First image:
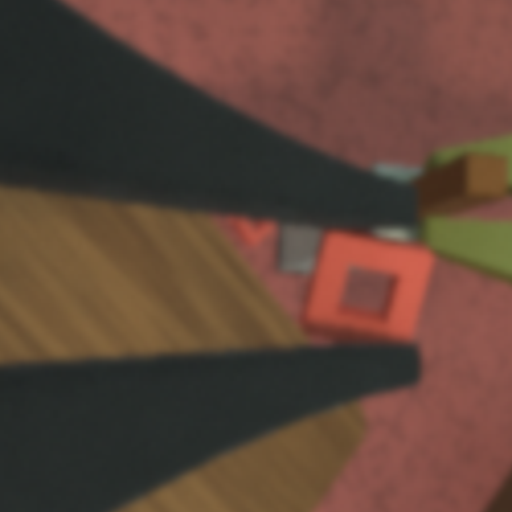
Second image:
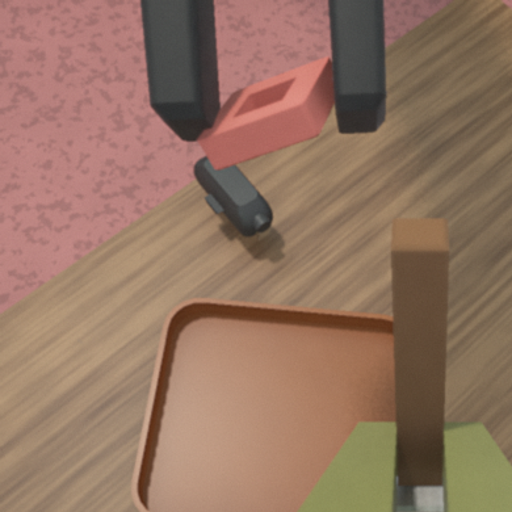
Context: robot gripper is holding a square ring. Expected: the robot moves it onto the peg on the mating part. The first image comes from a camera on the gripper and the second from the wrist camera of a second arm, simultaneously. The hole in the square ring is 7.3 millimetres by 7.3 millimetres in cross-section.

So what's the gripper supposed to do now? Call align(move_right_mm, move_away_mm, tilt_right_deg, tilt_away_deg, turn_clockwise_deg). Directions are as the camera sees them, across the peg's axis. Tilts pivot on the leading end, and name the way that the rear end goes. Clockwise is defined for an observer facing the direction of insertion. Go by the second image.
align(15.8, -20.8, 22, -5, -7)
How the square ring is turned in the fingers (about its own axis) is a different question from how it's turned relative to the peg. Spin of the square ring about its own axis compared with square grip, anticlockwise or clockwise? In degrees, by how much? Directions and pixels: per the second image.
12° clockwise
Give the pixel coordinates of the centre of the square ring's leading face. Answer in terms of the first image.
(363, 283)
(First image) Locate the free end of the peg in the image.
(488, 174)
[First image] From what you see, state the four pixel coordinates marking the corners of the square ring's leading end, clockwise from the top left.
(323, 222), (428, 244), (400, 342), (298, 323)
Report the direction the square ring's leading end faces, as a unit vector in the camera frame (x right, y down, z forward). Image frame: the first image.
[-0.24, -0.36, 0.90]
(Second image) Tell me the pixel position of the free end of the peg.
(420, 231)
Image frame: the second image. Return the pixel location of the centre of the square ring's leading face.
(281, 127)
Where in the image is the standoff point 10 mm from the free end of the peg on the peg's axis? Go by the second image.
(420, 151)
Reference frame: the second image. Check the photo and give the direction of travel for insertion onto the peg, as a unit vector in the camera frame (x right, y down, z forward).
[0.00, 0.77, 0.63]
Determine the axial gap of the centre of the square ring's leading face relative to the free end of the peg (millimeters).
4
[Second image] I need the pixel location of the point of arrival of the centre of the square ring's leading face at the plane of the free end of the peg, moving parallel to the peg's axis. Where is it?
(284, 152)
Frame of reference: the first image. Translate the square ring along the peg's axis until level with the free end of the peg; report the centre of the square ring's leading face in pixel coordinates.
(357, 285)
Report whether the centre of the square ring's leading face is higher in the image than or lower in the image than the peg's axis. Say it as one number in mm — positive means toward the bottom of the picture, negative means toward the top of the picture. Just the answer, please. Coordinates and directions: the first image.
+10
